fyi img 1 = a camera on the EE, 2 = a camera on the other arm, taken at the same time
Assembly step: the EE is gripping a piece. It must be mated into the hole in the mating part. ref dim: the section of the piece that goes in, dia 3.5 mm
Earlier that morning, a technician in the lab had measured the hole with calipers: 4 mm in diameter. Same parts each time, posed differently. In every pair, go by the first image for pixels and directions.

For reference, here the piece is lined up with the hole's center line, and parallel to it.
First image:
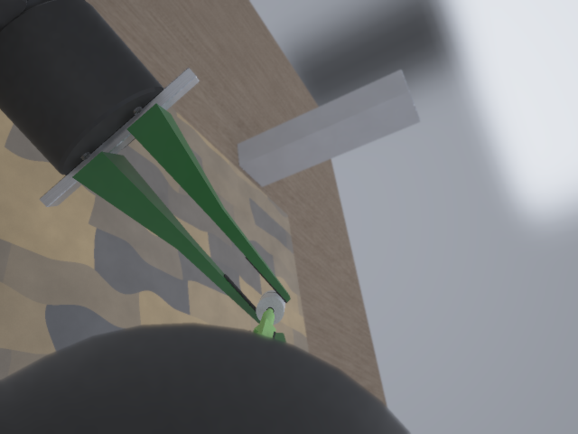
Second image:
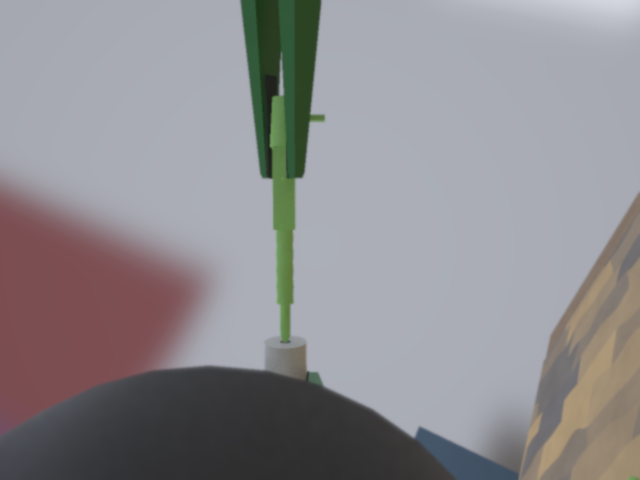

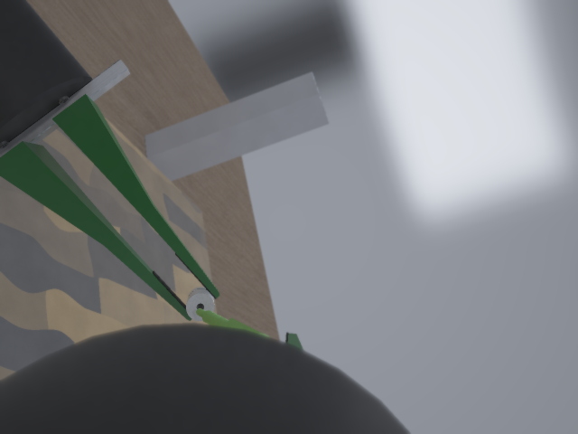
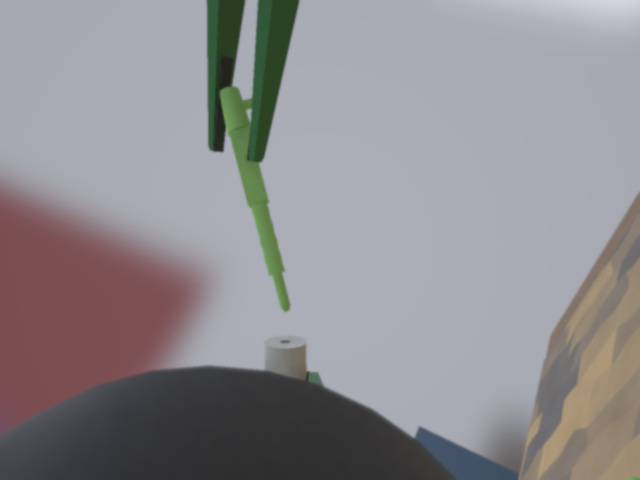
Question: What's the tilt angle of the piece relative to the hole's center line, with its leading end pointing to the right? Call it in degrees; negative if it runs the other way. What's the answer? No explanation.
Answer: -21
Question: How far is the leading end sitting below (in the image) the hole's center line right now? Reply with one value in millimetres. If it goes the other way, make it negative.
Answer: 0
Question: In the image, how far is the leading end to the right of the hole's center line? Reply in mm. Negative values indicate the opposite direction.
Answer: -1
